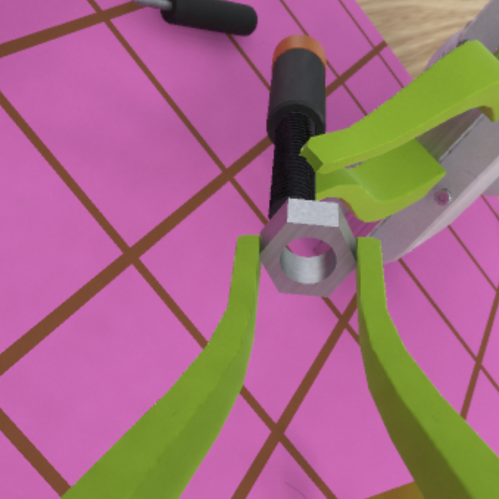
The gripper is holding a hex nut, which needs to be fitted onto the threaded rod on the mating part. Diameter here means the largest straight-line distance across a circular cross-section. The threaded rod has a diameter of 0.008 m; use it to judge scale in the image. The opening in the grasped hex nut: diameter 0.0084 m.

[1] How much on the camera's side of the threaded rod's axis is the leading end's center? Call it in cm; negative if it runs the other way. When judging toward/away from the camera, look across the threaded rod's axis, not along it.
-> 0.3

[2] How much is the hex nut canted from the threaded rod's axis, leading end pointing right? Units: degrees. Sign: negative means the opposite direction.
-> 0

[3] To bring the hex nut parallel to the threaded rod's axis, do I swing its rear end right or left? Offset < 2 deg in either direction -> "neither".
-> neither

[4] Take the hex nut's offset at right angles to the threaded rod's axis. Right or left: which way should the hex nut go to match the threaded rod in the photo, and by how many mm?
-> Left, 3 mm

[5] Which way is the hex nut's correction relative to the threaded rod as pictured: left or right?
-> Left
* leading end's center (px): (308, 235)
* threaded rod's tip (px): (291, 217)
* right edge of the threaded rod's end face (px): (315, 218)
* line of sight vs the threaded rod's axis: 33 deg

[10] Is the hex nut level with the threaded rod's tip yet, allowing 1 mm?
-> no
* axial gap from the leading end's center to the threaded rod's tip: 0.9 cm
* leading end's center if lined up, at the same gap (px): (290, 250)
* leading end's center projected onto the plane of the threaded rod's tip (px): (308, 202)
